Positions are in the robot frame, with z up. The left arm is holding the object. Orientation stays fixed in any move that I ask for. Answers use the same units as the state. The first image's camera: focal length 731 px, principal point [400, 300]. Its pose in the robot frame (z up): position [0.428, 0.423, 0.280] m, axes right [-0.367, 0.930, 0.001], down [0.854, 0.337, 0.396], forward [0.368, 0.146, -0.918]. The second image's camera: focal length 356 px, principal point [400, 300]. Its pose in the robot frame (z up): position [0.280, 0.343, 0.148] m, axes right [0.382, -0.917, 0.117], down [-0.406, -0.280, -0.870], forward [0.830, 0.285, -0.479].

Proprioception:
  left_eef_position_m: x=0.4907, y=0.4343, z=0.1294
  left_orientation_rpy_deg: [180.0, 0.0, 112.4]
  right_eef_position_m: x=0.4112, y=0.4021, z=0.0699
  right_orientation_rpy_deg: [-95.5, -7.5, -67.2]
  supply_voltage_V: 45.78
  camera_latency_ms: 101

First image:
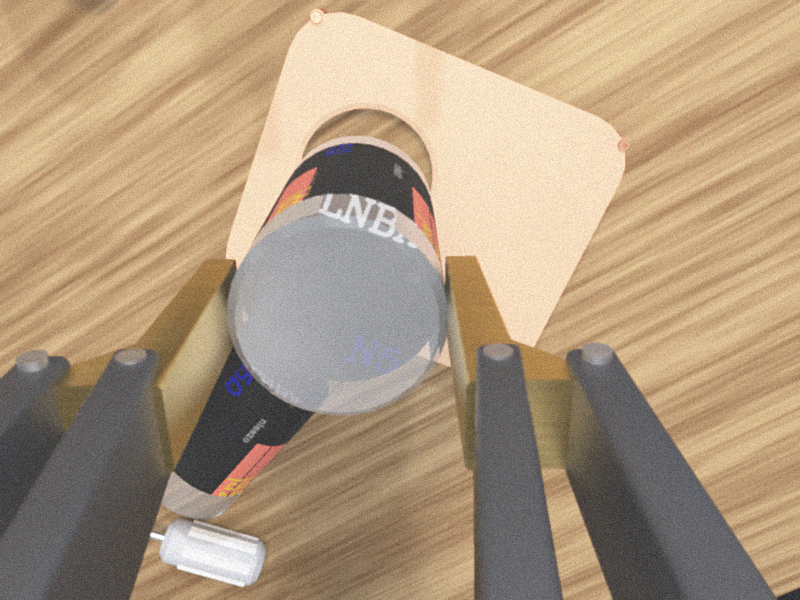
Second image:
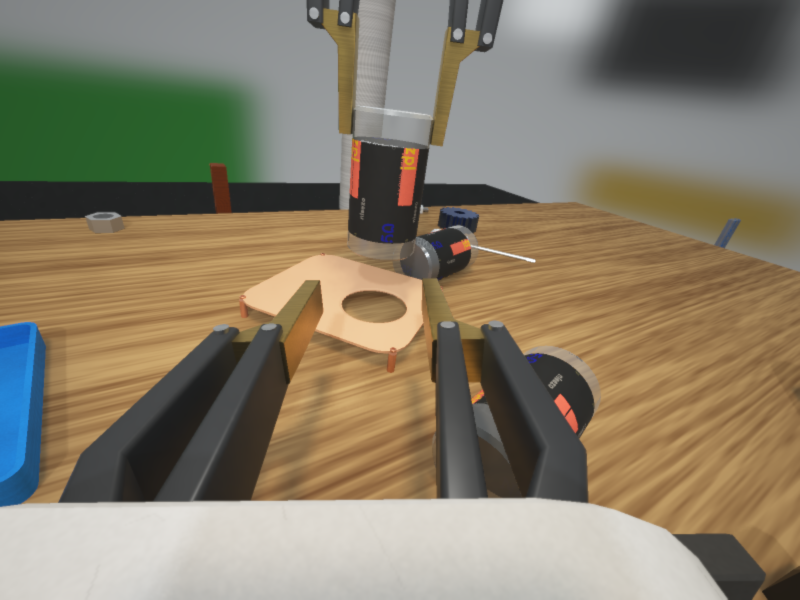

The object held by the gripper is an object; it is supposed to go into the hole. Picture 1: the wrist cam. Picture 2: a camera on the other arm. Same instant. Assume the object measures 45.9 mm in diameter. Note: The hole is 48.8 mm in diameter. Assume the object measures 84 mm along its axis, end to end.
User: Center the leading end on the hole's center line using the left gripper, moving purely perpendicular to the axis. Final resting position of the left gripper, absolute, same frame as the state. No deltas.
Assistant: x=0.4911, y=0.4351, z=0.1294
